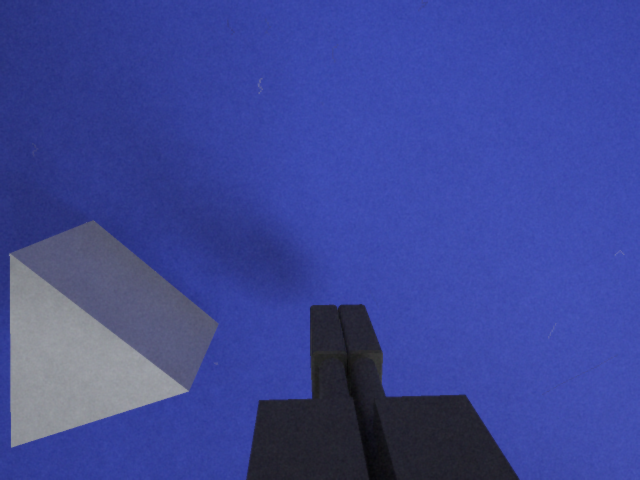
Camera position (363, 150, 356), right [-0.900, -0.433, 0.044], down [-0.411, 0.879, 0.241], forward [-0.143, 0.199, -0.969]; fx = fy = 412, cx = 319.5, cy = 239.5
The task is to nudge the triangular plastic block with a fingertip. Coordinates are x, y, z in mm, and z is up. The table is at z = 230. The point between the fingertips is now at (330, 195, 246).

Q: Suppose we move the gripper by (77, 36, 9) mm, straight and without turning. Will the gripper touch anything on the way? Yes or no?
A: Yes

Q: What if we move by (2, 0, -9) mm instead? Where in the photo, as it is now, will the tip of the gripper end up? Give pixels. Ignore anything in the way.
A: (330, 313)

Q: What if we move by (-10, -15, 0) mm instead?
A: (389, 298)
